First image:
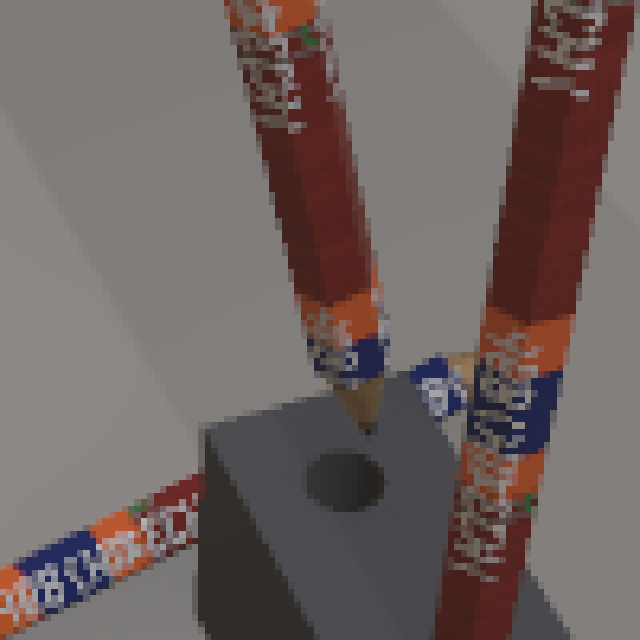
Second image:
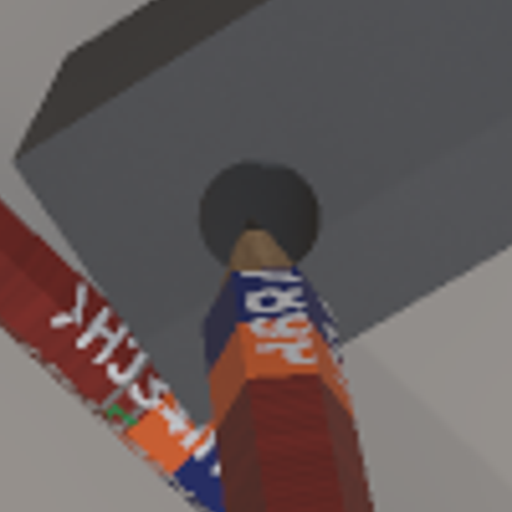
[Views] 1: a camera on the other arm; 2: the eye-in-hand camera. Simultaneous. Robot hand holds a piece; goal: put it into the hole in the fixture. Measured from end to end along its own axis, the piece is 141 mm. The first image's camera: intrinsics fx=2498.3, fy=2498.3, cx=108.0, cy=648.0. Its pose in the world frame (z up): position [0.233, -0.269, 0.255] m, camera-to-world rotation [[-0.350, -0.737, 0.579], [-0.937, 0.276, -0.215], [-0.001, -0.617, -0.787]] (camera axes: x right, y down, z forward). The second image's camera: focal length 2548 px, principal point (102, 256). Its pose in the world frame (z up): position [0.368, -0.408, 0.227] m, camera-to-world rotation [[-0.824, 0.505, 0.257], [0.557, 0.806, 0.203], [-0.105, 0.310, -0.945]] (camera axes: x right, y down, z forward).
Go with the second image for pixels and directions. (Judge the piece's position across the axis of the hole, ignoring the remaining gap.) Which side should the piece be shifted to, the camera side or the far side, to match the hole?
The far side, 2.2 mm.
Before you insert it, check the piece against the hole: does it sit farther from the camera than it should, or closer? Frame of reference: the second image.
Closer
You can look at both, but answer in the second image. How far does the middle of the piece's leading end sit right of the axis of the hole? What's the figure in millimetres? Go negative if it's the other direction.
-0.6
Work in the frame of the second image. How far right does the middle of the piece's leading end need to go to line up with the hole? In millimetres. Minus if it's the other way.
0.6
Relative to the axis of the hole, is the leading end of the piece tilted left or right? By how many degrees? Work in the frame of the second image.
9 degrees left
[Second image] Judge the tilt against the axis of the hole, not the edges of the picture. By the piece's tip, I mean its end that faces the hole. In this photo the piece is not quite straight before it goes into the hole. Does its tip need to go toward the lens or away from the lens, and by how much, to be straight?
Away from the lens, 10°
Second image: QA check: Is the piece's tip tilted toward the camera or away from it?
The tip is tilted 10° toward the camera.
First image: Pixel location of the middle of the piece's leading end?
(369, 434)
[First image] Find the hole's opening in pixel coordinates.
(344, 481)
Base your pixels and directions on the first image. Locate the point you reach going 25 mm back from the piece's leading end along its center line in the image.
(338, 292)
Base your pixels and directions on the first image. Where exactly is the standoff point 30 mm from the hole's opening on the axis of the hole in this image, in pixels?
(365, 295)
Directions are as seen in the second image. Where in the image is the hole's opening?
(259, 218)
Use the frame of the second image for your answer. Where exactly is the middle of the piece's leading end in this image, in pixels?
(251, 223)
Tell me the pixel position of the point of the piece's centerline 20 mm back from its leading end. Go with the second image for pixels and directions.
(274, 362)
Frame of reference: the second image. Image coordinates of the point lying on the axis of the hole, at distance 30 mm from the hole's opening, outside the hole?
(238, 350)
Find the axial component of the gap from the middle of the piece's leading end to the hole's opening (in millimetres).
8.4
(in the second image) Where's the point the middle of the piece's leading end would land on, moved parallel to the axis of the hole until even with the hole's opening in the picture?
(256, 191)
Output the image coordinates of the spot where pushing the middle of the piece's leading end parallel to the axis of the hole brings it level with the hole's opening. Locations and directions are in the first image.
(364, 482)
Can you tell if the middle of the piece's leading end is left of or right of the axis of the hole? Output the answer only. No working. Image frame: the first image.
right
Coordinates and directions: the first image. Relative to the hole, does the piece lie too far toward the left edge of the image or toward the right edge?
It lies too far toward the right edge.
